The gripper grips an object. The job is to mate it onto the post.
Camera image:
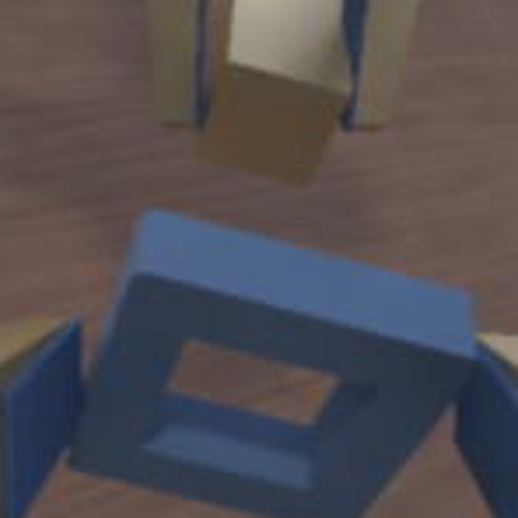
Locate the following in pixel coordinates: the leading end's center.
(256, 354)
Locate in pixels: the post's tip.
(268, 127)
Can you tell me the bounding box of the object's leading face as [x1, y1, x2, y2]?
[75, 203, 476, 473]
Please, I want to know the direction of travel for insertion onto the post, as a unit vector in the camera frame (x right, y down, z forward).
[0.12, -0.71, 0.70]
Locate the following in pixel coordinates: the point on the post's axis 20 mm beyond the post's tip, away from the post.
(265, 195)
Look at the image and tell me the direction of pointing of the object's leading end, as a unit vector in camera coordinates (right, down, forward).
[0.13, -0.71, 0.69]
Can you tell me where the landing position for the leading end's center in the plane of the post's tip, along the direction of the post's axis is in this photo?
(267, 133)
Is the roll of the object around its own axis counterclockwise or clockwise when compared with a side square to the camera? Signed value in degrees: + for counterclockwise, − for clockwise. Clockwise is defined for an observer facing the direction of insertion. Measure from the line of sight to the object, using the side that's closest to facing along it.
-17
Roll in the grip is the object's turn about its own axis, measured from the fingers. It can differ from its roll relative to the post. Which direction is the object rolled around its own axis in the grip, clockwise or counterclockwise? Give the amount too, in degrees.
18° clockwise
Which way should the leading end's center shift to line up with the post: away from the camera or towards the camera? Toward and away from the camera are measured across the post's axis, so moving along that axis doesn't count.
towards
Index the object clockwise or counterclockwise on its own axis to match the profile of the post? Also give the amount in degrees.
0°
